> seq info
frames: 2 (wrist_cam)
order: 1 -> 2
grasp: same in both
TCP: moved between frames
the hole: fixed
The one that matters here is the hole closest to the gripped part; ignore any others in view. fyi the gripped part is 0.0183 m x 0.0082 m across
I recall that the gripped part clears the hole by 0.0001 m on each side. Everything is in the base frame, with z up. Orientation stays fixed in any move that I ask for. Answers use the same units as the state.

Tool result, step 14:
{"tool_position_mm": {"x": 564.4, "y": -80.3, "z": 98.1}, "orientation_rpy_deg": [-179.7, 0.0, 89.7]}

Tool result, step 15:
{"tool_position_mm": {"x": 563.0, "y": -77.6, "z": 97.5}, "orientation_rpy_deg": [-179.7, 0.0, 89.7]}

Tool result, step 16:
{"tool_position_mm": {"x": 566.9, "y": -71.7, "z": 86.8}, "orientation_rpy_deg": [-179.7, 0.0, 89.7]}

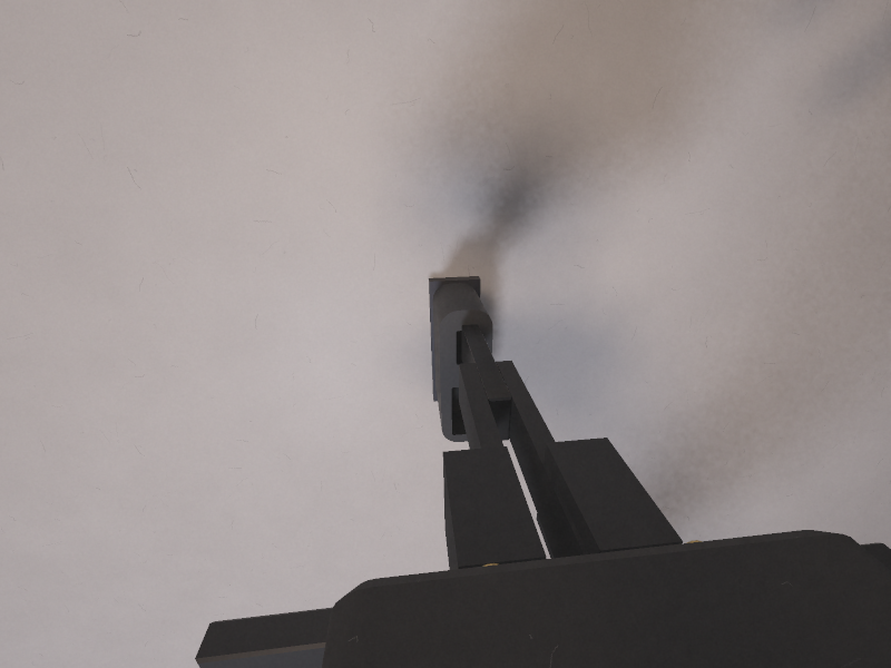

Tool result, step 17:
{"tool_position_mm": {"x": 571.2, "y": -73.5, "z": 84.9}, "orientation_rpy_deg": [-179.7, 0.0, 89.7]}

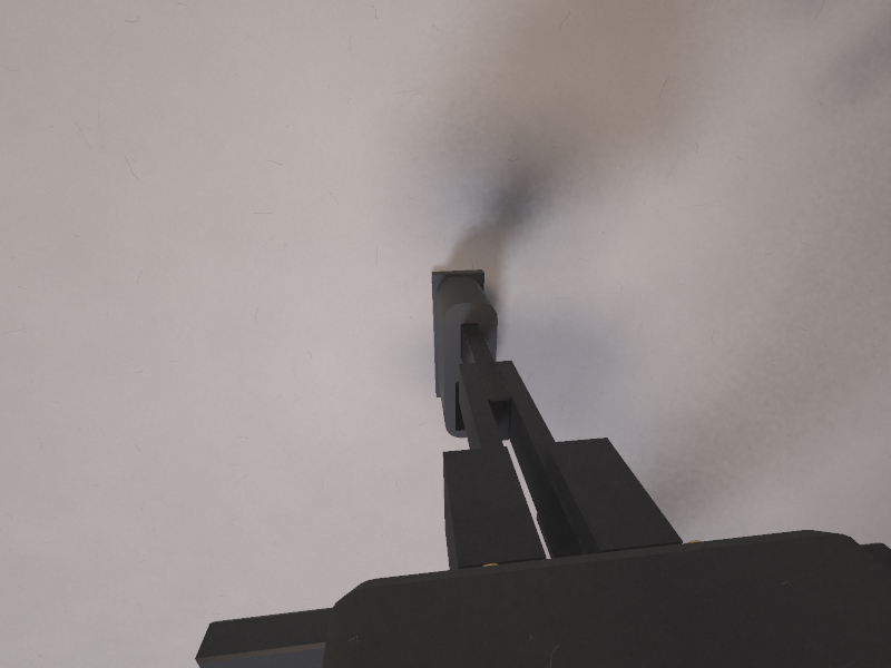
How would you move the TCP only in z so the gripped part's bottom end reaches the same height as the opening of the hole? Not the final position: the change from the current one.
{"x": 0.0, "y": 0.0, "z": -0.2}
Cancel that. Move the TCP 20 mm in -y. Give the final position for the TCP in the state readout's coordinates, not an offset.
{"x": 571.2, "y": -93.5, "z": 84.9}
